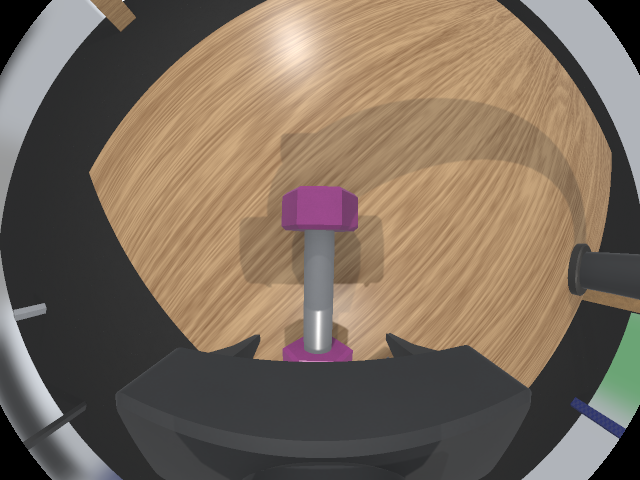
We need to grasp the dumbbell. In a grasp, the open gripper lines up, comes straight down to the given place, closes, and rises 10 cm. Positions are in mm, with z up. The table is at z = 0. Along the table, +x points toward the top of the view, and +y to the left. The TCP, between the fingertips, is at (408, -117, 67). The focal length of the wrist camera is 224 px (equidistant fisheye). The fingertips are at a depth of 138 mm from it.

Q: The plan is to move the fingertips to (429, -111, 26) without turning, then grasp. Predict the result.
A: It's held firmly, and lifts cleanly.

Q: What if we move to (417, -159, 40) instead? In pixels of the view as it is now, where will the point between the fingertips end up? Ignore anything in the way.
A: (377, 312)

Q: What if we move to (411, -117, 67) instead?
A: (323, 335)
